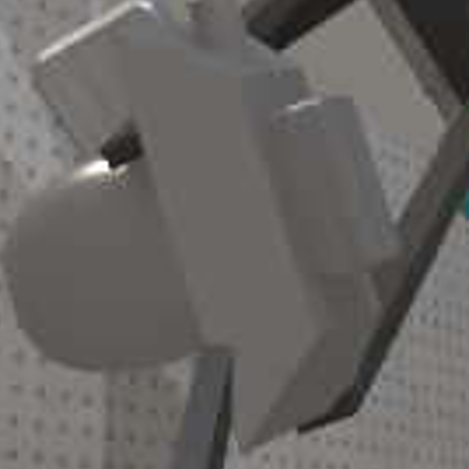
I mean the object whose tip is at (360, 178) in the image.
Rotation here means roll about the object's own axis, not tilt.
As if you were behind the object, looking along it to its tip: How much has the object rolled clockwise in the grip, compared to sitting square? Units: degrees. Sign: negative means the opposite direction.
-23
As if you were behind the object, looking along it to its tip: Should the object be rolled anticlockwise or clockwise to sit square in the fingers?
clockwise
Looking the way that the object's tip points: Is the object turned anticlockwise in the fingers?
yes
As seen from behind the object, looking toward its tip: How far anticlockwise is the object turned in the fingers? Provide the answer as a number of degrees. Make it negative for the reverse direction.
+23
